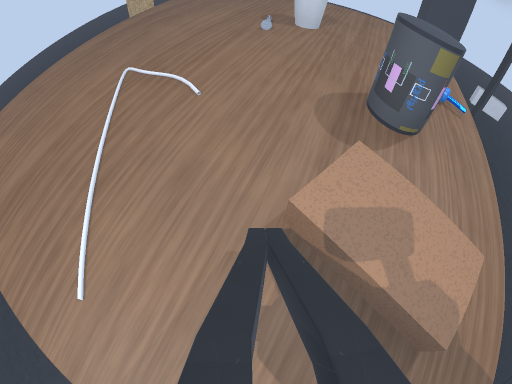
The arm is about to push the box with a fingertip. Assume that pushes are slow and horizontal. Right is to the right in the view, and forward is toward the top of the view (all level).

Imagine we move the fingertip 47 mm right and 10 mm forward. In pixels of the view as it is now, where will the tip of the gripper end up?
(339, 222)

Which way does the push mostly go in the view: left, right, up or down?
right

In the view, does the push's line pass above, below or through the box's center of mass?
Above it

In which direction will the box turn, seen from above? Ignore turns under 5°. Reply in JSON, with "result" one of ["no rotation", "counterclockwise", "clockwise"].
{"result": "clockwise"}
